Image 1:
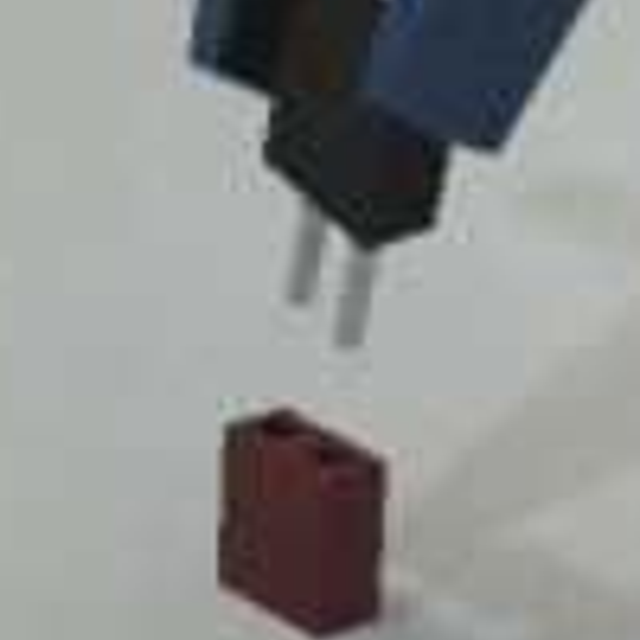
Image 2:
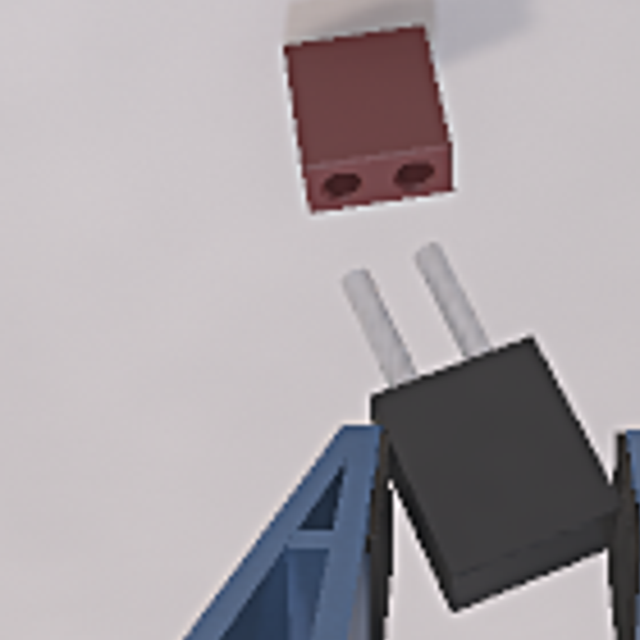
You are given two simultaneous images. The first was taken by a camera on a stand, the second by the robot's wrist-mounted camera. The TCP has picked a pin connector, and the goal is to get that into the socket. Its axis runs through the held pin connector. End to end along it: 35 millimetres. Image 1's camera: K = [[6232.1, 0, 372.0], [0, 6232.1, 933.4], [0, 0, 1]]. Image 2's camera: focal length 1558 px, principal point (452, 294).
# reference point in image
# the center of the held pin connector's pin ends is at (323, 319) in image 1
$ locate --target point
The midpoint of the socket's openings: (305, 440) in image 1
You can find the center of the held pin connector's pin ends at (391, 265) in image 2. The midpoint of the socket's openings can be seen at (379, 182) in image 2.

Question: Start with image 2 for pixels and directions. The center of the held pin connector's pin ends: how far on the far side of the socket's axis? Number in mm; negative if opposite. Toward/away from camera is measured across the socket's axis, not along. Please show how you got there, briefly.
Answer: Image 2: tip at (391, 265), socket at (379, 182)
Image 1: tip at (323, 319), socket at (305, 440)
Let g be the gap along the axis, d the offset away from image 2's camera, and s the offset to the right in image 2
s ≈ -0.4 mm
In image 2 it looks 8.6 mm out along the axis: 0.78 g + 0.63 d = 8.6
In image 1 it looks 12.3 mm out along the axis: 0.91 g - 0.3 d - 0.3 s = 12.3
Solving: g = 12.7 mm, d = -2.1 mm
Answer: -2.1

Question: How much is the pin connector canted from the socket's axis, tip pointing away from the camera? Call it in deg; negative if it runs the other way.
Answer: -4

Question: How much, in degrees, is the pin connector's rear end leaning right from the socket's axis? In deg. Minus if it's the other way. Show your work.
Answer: Tip at (391, 265)
30 mm back along its center line: (513, 513)
If it were straight, that would be at (439, 526)
The difference has a component of 75.8 px right
At about 10.82 px/mm, that's 75.8 / 10.82 = 7.0 mm
Its rear end leans asin(7.0 / 30) = 13° that way, so its tip points left
Answer: 13
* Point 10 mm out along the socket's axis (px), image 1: (309, 351)
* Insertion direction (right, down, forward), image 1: [-0.05, 0.87, 0.49]
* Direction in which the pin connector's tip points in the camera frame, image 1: [-0.16, 0.73, 0.66]
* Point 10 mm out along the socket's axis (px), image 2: (393, 255)
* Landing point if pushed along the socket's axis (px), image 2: (373, 170)
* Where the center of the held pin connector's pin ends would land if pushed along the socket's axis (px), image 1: (317, 434)

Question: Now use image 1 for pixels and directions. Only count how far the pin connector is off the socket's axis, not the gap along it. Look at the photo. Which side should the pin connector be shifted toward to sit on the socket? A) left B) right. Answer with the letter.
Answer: A

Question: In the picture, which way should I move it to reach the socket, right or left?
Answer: left
